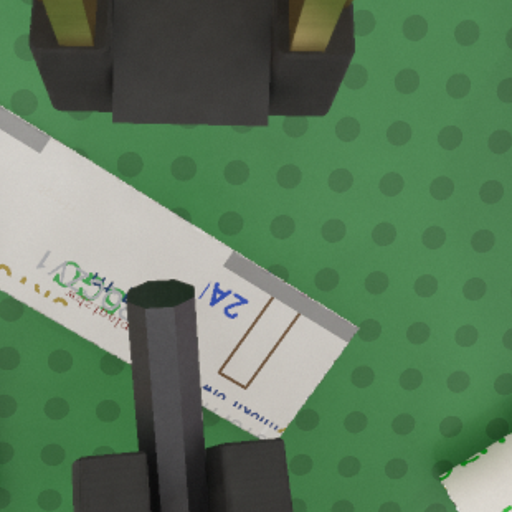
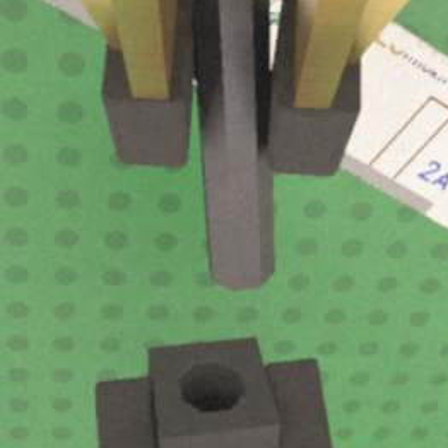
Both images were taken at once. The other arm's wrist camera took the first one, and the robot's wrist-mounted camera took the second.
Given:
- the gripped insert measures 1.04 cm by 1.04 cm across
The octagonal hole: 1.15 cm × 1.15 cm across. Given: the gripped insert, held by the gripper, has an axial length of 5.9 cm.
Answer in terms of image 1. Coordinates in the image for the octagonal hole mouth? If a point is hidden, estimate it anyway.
x=190, y=112
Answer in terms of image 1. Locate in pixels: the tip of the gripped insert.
x=160, y=293
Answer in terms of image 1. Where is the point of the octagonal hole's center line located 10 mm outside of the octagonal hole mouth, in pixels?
x=189, y=177
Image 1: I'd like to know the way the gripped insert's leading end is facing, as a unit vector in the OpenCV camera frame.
[-0.06, -0.97, -0.22]
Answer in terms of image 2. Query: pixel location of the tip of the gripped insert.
x=241, y=268
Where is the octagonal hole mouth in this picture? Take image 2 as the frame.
x=211, y=384
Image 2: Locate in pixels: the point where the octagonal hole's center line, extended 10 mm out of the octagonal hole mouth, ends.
x=213, y=347
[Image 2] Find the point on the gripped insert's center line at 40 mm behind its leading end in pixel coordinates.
x=231, y=52
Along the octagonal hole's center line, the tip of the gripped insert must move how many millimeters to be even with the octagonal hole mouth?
28.3 mm
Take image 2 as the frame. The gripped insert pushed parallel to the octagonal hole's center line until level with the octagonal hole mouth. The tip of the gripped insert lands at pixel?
x=233, y=382
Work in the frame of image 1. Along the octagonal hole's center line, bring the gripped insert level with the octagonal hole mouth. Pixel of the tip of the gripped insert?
x=163, y=111
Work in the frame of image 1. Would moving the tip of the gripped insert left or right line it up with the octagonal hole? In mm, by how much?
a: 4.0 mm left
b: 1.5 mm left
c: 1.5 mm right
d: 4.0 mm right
d
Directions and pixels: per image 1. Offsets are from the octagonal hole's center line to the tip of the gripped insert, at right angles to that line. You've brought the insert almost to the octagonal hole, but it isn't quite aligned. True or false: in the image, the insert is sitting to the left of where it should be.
True
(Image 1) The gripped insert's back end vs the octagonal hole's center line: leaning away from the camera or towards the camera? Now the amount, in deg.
away, 3°
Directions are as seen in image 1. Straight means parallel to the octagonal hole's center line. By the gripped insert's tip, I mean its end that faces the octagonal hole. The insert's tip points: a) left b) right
a
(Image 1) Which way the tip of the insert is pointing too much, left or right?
It points too much to the left.
